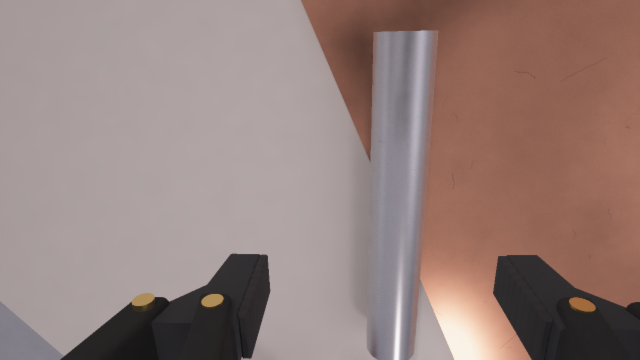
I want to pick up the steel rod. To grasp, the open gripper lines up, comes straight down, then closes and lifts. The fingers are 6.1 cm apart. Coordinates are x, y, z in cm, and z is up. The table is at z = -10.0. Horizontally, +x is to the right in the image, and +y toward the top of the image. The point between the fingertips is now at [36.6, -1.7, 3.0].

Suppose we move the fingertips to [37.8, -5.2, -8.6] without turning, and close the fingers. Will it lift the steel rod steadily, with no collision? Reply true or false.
true

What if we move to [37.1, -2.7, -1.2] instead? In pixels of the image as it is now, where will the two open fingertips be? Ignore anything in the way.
[302, 235] and [464, 236]

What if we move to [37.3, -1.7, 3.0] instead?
[295, 273] and [522, 275]

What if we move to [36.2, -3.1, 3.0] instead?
[257, 315] and [472, 318]
